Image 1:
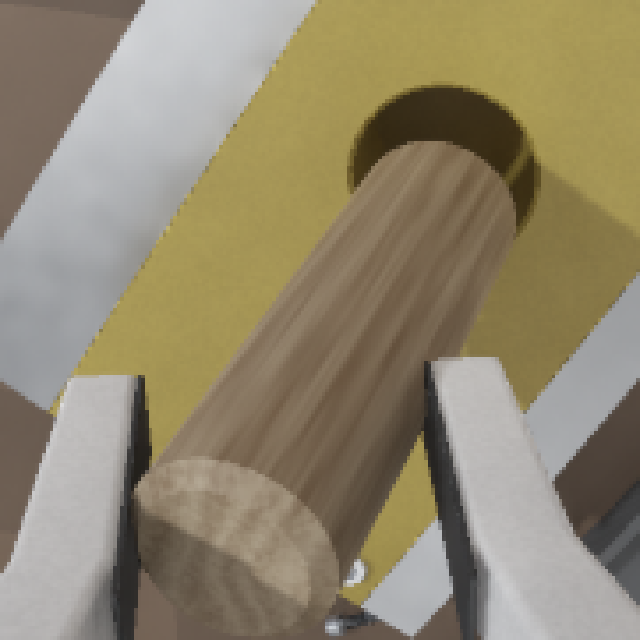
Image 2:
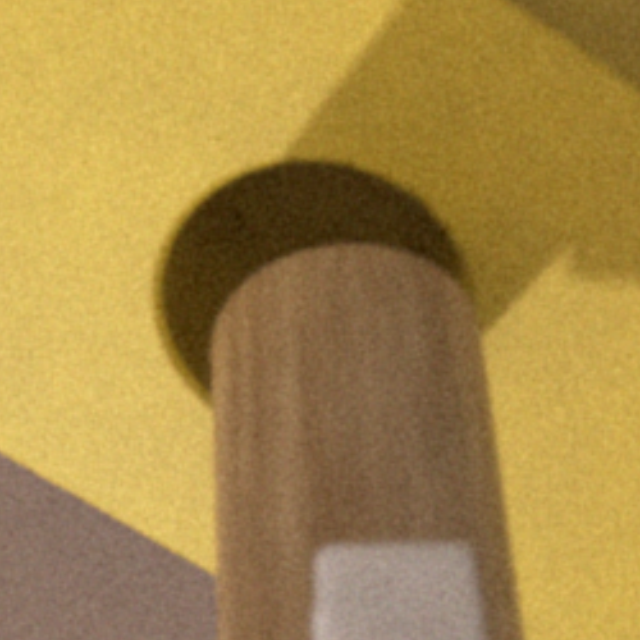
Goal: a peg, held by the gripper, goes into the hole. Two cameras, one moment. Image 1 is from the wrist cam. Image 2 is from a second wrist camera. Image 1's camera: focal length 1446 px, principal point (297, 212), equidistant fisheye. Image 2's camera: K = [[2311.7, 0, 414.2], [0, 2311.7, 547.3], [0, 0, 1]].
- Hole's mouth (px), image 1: (443, 177)
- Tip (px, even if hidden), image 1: (442, 208)
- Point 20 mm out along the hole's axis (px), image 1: (435, 231)
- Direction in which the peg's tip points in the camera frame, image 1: [0.35, -0.44, 0.83]
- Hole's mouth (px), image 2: (314, 307)
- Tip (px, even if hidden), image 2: (345, 332)
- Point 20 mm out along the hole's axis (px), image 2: (291, 439)
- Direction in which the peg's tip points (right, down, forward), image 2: [-0.07, -0.72, 0.69]
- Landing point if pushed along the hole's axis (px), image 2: (349, 307)
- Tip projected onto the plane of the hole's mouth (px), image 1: (443, 197)

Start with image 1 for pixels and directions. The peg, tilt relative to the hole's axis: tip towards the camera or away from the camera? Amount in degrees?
Towards, 9°

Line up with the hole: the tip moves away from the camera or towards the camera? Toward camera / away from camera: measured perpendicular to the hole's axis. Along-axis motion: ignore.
Towards
